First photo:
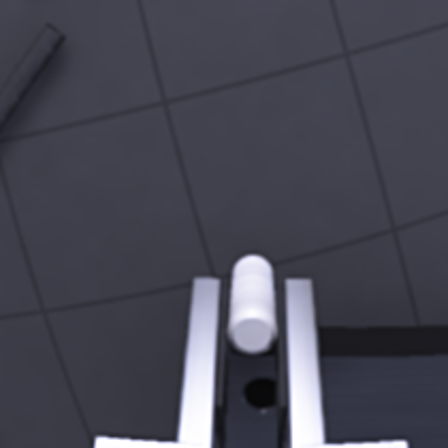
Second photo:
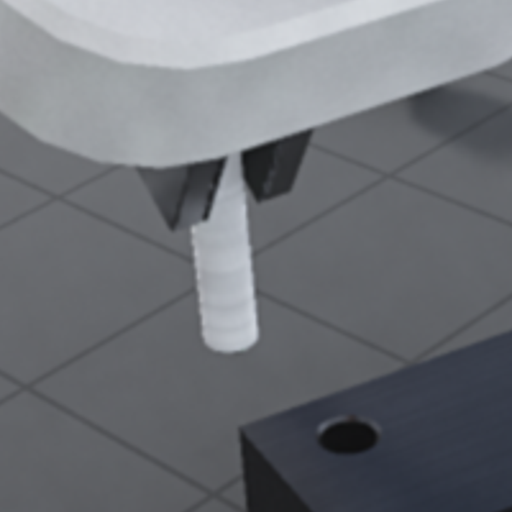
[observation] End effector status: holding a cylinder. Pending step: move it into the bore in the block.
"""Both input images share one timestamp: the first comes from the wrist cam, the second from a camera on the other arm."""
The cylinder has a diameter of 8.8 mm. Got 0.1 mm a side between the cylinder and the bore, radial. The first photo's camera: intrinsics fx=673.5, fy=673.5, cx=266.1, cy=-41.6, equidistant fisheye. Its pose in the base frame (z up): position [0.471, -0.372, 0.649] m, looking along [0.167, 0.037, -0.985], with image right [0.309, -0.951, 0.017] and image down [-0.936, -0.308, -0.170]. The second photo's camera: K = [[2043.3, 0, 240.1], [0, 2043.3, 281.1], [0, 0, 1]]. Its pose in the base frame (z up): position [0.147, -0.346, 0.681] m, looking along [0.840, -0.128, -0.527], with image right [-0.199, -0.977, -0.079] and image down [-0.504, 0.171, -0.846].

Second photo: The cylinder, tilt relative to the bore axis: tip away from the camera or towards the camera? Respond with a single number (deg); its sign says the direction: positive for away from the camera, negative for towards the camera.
0

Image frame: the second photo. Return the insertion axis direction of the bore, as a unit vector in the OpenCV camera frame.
[0.08, 0.85, 0.53]

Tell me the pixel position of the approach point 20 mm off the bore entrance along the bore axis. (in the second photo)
(341, 326)

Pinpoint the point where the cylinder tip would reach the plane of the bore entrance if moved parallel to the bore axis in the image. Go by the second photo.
(231, 343)

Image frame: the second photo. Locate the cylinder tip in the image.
(231, 342)

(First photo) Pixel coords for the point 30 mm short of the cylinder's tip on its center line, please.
(252, 315)

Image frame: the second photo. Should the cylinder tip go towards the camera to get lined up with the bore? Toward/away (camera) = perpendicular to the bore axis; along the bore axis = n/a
Yes

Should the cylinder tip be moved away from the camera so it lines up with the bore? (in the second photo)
No

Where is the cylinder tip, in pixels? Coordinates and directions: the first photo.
(252, 272)

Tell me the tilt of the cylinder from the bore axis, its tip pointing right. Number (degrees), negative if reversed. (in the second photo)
0

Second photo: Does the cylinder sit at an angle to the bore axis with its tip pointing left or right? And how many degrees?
0°

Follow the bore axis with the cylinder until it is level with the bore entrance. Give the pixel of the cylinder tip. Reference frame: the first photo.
(252, 272)

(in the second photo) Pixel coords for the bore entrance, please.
(348, 434)

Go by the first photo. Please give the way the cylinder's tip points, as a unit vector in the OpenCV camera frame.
[-0.02, 0.18, 0.98]

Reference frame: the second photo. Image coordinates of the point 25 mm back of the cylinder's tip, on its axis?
(218, 211)

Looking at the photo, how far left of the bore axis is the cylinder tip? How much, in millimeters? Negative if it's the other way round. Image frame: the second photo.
17

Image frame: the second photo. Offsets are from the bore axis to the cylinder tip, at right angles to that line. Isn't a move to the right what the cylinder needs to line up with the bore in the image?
Yes

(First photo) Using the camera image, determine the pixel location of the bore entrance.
(262, 395)

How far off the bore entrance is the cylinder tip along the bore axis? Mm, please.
0 mm
